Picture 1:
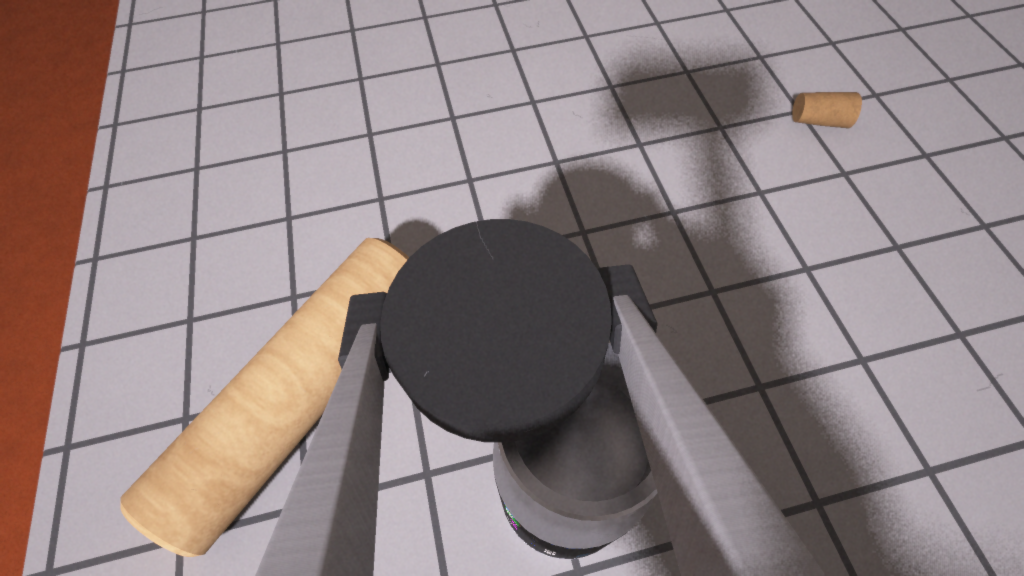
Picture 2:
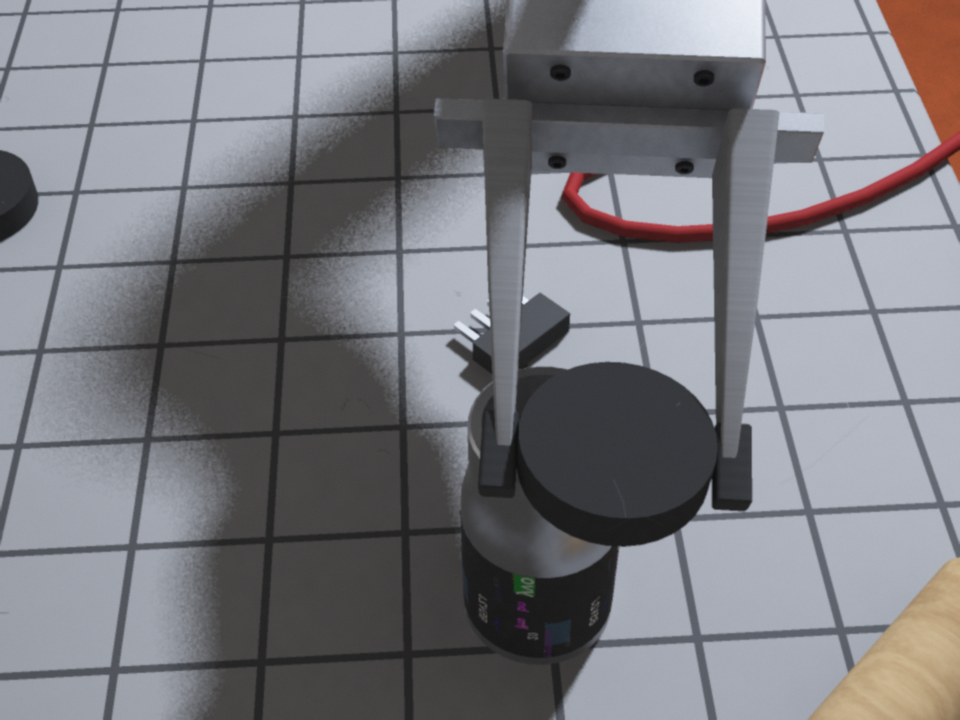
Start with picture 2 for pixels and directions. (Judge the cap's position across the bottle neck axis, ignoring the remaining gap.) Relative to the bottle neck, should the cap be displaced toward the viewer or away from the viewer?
Away from the viewer
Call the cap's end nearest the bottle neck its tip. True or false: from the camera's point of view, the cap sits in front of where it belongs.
True
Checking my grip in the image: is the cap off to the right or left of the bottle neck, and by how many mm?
Right, 16.8 mm
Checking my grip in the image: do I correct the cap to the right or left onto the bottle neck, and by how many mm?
Left, 16.8 mm
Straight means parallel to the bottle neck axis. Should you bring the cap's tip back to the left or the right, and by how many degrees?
The right, 2°
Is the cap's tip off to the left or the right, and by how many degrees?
The left, 2°
